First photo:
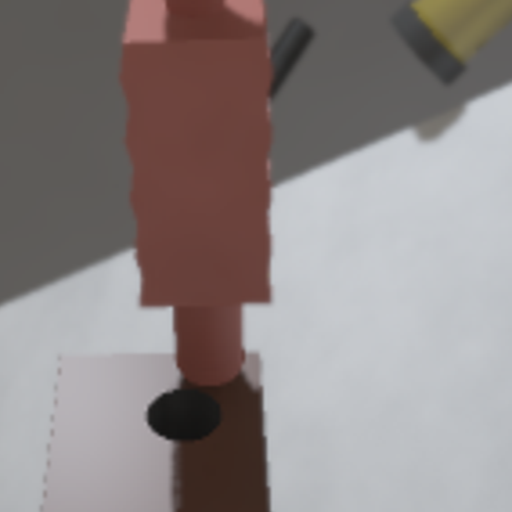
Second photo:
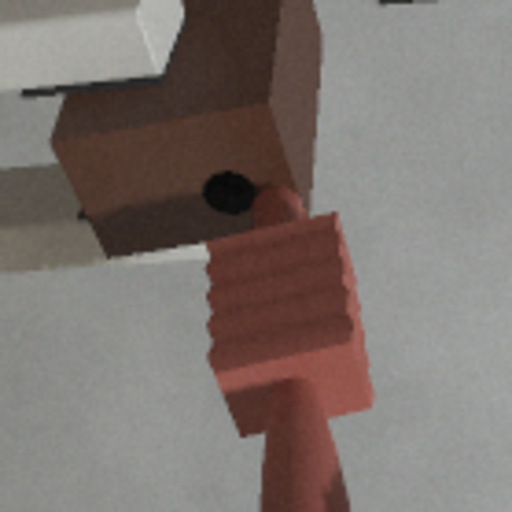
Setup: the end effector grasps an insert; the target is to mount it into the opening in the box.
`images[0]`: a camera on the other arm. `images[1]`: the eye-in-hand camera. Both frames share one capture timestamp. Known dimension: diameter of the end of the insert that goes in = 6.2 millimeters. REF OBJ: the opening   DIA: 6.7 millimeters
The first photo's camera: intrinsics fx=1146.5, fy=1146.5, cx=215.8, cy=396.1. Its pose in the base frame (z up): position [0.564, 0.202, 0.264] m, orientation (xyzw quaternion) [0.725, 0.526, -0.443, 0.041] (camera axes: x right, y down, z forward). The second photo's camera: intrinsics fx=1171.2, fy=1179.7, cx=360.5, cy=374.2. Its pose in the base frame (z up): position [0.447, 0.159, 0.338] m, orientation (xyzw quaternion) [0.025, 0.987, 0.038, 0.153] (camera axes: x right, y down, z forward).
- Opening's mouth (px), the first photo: (184, 414)
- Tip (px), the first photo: (210, 368)
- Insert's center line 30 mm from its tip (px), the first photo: (197, 43)
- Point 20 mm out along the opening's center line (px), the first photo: (178, 227)
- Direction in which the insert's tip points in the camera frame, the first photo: [0.03, 0.81, 0.59]
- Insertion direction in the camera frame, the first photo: [0.00, 0.72, 0.69]
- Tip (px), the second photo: (277, 204)
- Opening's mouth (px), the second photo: (229, 193)
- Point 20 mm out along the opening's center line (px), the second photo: (212, 307)
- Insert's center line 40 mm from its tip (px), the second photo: (299, 444)
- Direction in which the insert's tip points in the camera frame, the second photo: [-0.11, -0.69, 0.72]
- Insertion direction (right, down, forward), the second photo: [0.02, -0.73, 0.68]
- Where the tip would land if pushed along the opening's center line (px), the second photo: (277, 201)
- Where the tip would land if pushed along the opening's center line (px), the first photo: (210, 373)
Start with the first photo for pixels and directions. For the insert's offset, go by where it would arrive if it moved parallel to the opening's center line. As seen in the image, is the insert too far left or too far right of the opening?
Too far right
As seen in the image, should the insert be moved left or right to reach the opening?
Left
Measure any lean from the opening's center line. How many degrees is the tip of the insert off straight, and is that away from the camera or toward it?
8°, toward the camera
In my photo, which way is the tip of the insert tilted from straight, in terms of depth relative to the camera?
Toward the camera
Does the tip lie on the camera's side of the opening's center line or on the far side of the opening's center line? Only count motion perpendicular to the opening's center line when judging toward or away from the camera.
Far side
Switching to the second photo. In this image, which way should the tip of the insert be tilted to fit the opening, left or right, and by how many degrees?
Right, 7 degrees
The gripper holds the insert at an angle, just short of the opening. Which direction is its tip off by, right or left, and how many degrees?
Left, 7 degrees
